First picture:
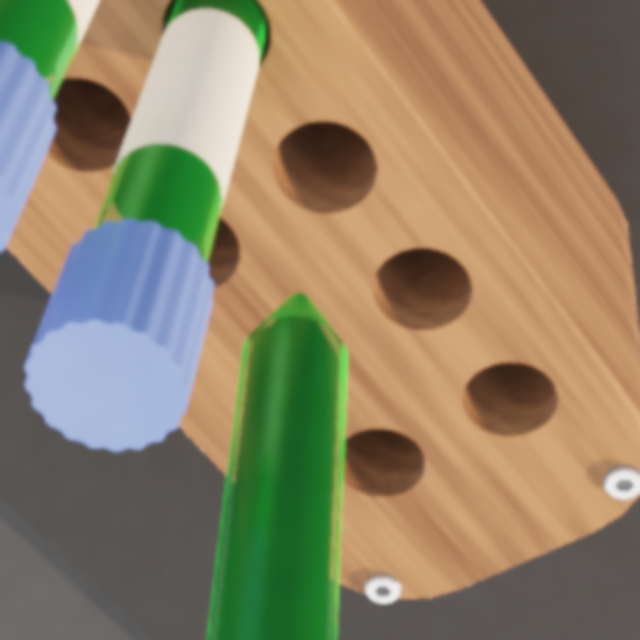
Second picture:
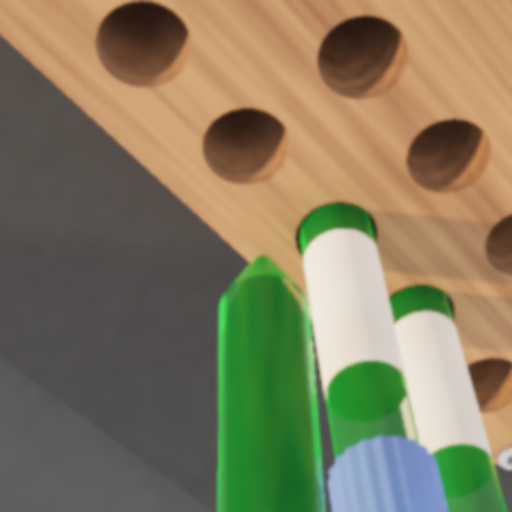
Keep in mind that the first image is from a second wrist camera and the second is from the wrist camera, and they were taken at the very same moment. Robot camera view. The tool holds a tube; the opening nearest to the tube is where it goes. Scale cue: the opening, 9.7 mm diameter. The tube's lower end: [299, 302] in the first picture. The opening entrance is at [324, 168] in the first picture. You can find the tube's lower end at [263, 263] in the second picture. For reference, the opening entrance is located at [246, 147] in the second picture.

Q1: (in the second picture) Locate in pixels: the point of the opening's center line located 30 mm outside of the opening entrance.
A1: [266, 318]
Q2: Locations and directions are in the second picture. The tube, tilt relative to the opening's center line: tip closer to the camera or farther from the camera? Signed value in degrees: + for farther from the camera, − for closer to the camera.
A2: 1
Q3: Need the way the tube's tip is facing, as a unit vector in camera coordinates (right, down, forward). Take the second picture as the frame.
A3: [-0.07, -0.66, 0.75]
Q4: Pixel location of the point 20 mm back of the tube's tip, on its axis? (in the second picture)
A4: [267, 400]
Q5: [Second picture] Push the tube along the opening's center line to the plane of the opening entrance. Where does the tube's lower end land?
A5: [248, 145]
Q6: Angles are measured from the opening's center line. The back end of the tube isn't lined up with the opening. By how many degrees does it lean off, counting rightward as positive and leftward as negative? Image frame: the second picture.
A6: -3°
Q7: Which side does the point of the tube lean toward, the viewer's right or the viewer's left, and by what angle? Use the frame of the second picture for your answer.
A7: The viewer's right, 3°
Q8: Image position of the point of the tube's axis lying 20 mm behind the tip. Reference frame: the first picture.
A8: [285, 464]
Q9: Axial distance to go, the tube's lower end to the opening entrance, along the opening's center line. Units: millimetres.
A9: 21.6 mm
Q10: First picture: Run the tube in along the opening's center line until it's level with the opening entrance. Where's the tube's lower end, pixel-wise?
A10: [321, 169]
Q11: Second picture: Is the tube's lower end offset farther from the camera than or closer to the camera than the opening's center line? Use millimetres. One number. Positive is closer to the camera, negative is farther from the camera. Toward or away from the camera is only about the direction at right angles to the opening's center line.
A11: 0.1
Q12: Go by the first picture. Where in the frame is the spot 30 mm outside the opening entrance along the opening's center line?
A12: [291, 363]
